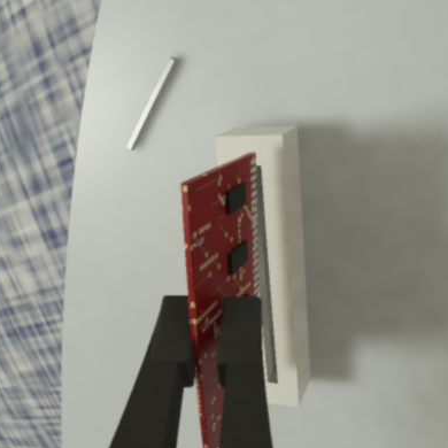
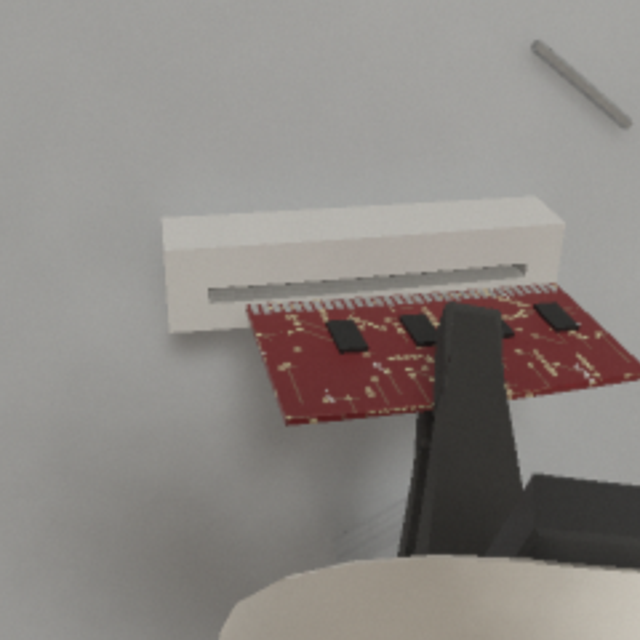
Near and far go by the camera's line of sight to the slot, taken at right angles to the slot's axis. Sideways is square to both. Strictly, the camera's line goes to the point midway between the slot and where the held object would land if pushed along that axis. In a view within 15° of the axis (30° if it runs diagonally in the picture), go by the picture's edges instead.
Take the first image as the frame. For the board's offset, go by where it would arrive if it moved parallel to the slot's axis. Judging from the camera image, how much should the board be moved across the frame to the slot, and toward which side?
3.2 mm toward the right
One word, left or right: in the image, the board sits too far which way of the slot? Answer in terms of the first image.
left
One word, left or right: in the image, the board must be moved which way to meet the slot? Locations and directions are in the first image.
right
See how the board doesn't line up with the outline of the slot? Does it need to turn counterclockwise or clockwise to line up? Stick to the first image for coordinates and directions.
counterclockwise
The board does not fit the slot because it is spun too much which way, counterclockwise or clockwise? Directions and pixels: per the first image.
clockwise
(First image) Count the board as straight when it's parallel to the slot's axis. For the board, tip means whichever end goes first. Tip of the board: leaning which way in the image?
Right
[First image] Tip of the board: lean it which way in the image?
Left
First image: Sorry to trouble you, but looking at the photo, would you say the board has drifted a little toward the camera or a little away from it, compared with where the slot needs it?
toward
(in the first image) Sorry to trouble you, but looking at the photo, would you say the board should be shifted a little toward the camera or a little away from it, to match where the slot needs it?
away
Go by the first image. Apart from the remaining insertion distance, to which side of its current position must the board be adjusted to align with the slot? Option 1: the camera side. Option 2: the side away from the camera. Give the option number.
2
